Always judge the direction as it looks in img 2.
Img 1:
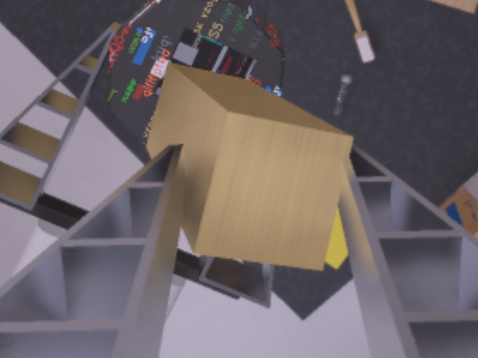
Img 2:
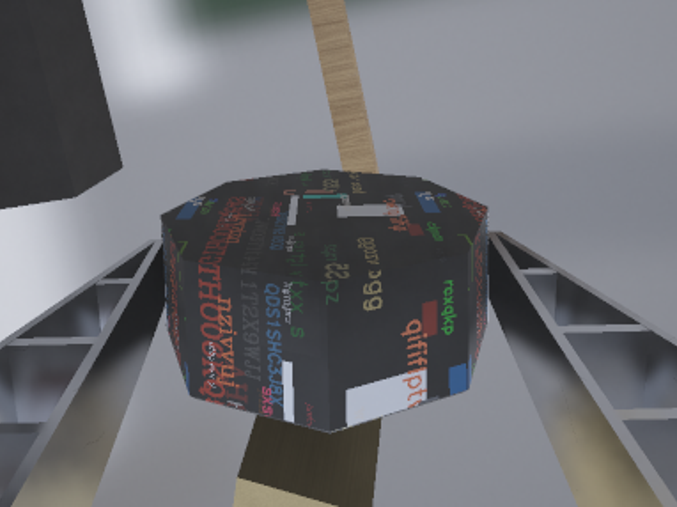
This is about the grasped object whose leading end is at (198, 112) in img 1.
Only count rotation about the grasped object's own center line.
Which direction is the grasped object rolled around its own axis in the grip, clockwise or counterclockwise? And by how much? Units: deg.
16° counterclockwise
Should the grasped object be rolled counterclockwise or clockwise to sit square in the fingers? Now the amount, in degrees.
16° clockwise
